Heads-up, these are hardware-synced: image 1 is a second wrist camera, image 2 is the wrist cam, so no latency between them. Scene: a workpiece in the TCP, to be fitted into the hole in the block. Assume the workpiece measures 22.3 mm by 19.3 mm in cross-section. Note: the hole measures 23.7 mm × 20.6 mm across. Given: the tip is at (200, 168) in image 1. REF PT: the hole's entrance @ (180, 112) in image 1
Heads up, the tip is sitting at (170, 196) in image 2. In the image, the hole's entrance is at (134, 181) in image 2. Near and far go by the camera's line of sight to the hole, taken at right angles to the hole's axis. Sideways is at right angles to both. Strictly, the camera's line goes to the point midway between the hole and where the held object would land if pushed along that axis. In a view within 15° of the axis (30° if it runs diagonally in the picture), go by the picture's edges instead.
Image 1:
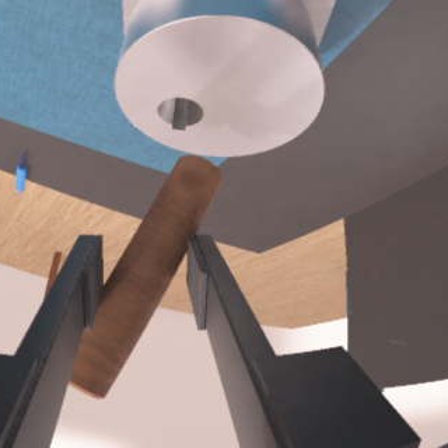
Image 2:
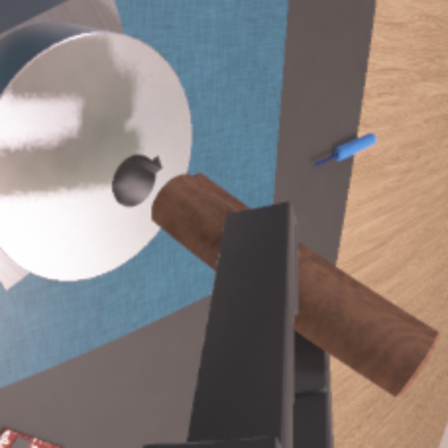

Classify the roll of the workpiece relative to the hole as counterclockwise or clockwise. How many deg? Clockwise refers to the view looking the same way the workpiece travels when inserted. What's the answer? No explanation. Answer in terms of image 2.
0°

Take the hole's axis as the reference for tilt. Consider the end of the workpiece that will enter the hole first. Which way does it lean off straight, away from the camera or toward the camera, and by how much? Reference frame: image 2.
Toward the camera, 17°

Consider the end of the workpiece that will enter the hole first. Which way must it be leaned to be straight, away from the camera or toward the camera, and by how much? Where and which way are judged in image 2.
Away from the camera, 17°

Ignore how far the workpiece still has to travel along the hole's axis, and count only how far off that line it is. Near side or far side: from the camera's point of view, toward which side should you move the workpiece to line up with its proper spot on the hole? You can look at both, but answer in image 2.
Far side
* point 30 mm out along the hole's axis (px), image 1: (173, 171)
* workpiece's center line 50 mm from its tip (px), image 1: (138, 281)
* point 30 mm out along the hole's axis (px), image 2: (189, 208)
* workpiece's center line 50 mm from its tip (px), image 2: (297, 290)
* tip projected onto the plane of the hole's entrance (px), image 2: (112, 168)
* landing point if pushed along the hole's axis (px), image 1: (205, 105)
